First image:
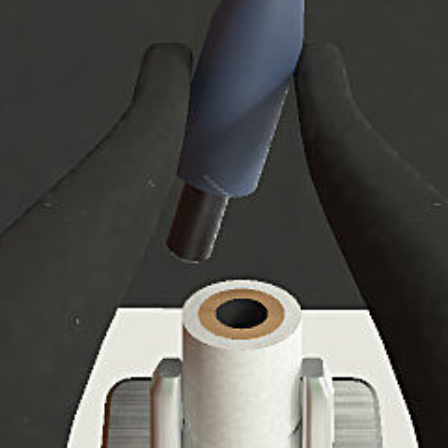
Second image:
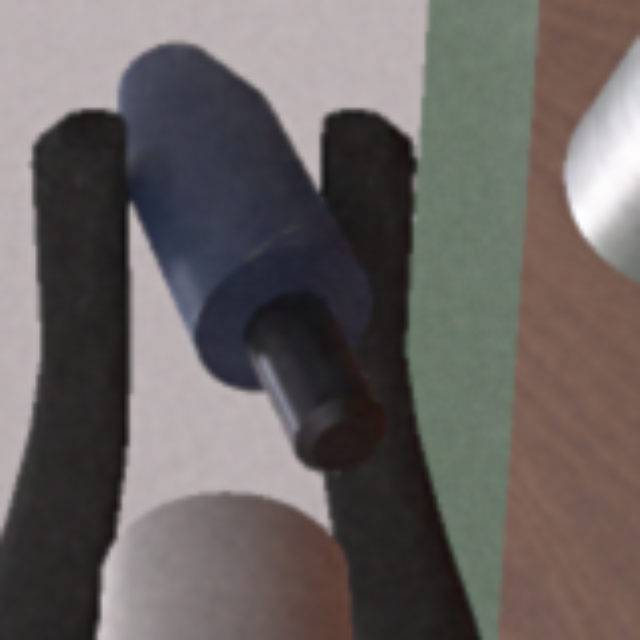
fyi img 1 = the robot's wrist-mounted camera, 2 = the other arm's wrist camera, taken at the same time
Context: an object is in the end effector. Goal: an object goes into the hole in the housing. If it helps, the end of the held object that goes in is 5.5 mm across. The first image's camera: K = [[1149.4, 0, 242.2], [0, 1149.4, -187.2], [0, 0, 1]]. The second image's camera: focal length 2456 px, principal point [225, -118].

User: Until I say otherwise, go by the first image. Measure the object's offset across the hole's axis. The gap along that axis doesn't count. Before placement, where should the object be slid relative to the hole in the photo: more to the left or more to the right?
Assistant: It should be slid more to the right.
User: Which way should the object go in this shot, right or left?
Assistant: It should go right.
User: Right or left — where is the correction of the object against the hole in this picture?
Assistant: Right
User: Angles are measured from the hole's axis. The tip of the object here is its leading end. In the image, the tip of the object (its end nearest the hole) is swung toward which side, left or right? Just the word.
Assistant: left
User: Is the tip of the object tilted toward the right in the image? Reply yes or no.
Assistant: no
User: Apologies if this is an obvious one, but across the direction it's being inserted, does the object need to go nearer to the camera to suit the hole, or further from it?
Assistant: nearer
